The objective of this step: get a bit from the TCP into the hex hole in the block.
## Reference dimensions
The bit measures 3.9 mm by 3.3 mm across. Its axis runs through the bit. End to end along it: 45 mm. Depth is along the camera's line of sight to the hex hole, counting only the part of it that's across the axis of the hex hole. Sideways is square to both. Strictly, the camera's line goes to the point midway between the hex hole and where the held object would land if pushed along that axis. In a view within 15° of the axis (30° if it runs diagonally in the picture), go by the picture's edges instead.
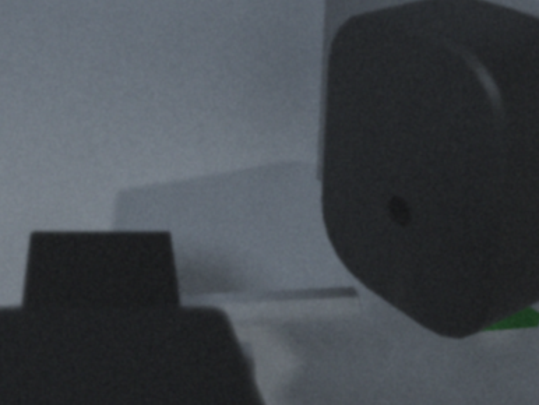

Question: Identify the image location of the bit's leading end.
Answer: (356, 302)
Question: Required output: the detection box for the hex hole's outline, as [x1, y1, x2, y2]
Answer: [387, 195, 411, 227]
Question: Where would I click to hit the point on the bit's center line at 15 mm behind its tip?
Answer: (241, 308)
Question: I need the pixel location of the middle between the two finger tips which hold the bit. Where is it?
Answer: (100, 290)
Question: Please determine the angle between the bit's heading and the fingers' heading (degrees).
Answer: 83 degrees
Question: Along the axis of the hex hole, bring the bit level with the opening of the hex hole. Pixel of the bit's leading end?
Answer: (385, 289)
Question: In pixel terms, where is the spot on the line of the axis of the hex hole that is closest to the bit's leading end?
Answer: (369, 222)
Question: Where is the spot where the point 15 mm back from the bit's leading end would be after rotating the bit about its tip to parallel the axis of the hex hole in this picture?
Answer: (264, 342)
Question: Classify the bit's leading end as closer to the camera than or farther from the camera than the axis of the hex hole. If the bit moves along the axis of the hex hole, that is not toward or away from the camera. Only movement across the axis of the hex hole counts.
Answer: farther
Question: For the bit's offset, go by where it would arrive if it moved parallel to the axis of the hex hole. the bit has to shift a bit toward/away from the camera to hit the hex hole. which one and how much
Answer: toward, 9.0 mm
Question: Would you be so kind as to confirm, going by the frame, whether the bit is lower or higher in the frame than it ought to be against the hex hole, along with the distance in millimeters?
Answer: Lower, 7.8 mm
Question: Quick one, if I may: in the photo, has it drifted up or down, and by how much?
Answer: Down, 7.8 mm
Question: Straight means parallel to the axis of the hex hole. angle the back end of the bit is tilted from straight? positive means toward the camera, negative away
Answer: -16°
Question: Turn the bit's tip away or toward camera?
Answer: away
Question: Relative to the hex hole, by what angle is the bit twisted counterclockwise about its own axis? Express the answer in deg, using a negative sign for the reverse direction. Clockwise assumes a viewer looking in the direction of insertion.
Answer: -5
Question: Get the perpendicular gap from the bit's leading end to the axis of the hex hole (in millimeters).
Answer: 11.9 mm
